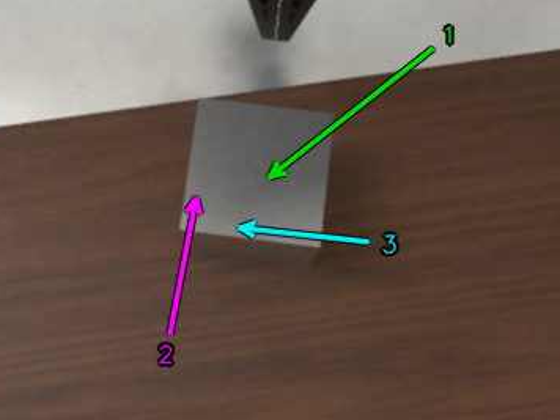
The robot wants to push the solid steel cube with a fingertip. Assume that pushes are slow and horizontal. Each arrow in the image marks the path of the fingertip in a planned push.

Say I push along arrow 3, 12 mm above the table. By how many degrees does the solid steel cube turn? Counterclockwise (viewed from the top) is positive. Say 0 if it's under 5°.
-22
